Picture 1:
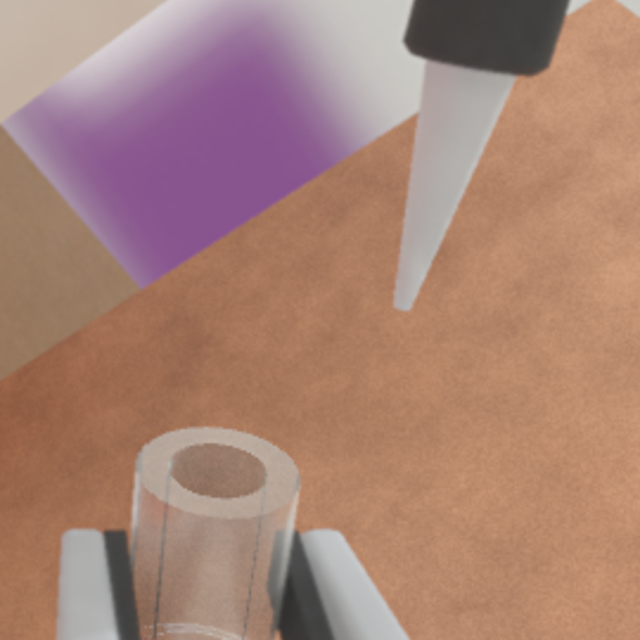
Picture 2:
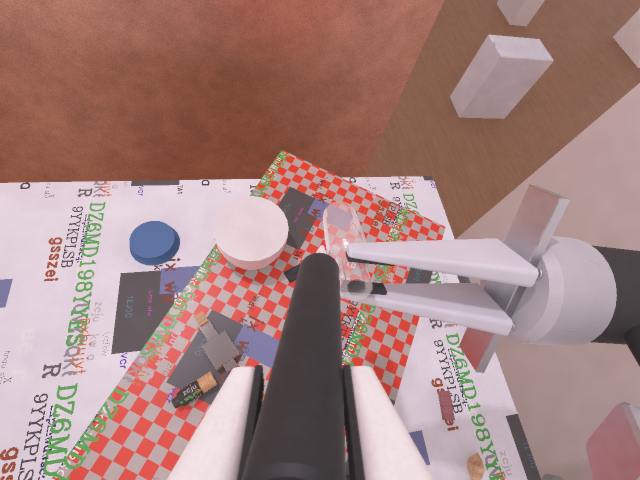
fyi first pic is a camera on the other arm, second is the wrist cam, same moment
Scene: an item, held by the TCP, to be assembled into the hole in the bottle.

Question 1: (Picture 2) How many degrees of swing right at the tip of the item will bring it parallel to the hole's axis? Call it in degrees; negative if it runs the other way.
-3
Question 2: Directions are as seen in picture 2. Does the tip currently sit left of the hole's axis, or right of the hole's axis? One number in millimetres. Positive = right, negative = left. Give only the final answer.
-12.2
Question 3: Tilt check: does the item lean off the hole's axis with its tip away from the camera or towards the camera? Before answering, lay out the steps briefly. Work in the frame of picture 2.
If it were straight, the item would be seen about 27° from end-on
It's seen about 19° from end-on
Its rear end leans 27 - 19 = 8° towards the camera, so its tip points away from the camera
So: away
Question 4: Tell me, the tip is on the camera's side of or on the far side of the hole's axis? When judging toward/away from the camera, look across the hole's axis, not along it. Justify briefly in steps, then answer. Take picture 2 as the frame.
Picture 2: tip at [322, 247], hole at [356, 287]
Picture 1: tip at [401, 307], hole at [217, 470]
Let g be the gap along the axis, d the offset away from picture 2's camera, and s the offset to the right in picture 2
s ≈ -12.2 mm
In picture 2 it looks -19.9 mm out along the axis: 0.57 g + 0.82 d + 0.05 s = -19.9
In picture 1 it looks 20.1 mm out along the axis: 0.84 g - 0.29 d - 0.47 s = 20.1
Solving: g = 7.2 mm, d = -28.6 mm
So: camera's side
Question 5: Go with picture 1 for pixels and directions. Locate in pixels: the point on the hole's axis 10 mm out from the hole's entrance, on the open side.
[227, 379]
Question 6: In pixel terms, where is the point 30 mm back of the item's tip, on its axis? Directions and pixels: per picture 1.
[483, 24]
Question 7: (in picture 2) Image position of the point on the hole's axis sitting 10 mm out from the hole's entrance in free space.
[359, 299]
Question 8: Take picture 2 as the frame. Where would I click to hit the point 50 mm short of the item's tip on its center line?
[315, 302]
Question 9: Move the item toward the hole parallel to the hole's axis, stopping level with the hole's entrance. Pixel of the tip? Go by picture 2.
[321, 239]
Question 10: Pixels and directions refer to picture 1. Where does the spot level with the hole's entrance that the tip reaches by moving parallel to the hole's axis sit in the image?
[390, 366]
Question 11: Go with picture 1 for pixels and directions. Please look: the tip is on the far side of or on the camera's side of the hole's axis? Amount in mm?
far side, 26.9 mm
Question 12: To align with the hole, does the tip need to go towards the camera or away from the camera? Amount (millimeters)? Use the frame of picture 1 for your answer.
towards, 26.9 mm
